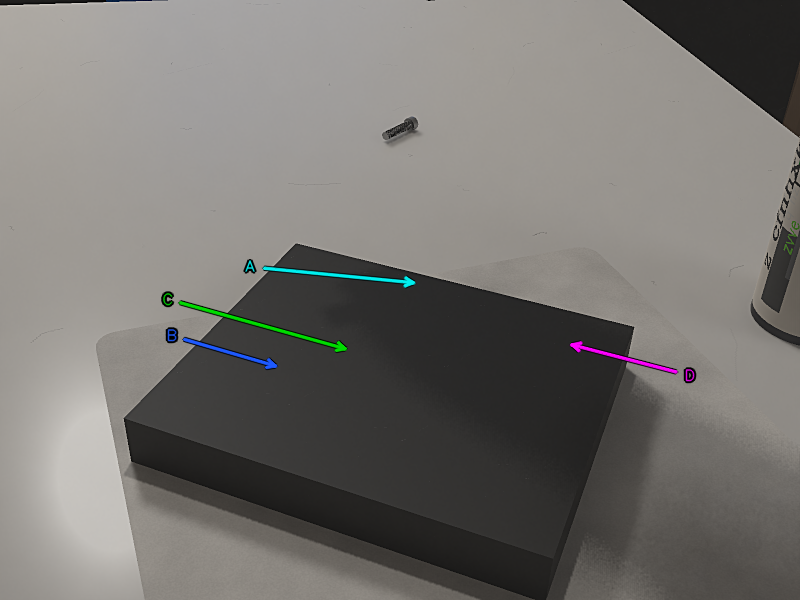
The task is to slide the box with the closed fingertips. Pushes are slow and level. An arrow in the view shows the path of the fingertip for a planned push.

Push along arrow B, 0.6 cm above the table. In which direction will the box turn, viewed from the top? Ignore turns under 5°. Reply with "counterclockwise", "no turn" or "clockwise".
no turn
